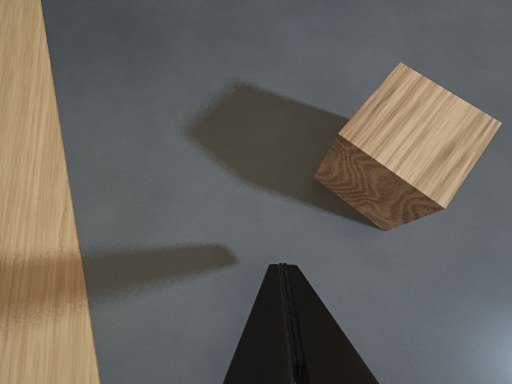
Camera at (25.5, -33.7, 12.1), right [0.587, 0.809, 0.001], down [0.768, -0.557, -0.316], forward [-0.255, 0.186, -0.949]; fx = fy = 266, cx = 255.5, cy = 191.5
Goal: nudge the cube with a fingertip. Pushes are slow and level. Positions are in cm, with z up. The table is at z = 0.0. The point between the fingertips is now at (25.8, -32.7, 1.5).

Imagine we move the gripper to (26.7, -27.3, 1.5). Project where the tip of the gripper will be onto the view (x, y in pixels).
(400, 208)

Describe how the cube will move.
It slides, and turns counterclockwise by about 15° (seen from above).
